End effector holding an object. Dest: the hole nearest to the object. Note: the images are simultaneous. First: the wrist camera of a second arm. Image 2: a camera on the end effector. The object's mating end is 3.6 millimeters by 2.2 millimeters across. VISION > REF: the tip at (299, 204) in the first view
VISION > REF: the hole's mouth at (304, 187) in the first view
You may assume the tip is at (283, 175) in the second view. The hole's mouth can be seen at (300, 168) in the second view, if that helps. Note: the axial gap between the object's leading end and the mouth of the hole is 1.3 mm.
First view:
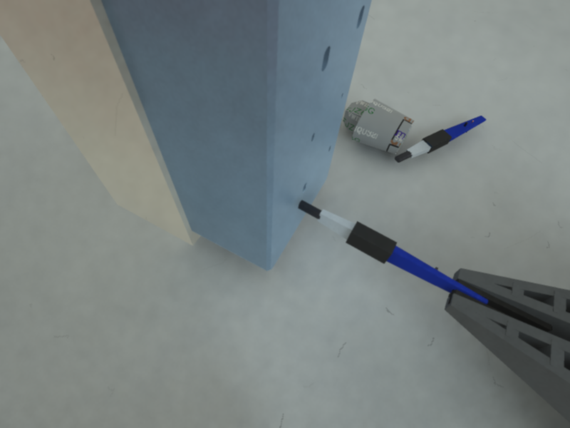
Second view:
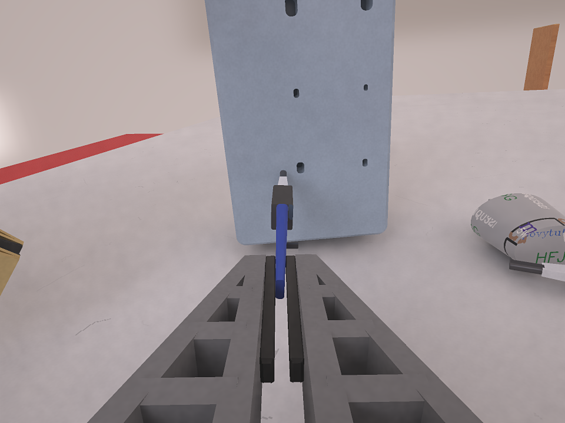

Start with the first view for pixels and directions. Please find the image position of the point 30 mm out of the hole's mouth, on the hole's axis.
(386, 224)
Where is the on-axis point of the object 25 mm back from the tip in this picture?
(366, 240)
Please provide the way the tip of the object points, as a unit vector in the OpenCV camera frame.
[-0.85, -0.47, 0.22]
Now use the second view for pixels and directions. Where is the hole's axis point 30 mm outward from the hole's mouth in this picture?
(310, 199)
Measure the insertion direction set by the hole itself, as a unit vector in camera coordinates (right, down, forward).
[-0.04, -0.37, 0.93]
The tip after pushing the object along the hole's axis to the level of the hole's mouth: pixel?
(283, 174)
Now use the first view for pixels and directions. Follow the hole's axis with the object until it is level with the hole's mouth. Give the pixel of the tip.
(296, 202)
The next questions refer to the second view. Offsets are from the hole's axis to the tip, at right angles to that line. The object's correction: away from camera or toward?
Toward the camera.
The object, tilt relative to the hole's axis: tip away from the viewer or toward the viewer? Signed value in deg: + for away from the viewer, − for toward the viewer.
-0.9
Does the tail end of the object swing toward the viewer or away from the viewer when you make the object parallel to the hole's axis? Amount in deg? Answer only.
0.9° toward
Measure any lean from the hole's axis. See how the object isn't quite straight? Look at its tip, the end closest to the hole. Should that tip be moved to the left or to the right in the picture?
Left
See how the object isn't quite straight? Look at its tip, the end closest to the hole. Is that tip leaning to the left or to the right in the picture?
Right
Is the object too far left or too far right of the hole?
left
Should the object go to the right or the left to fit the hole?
It should go to the right.
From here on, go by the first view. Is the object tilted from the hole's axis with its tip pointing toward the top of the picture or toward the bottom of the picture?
up
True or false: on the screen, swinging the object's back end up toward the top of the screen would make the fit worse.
False
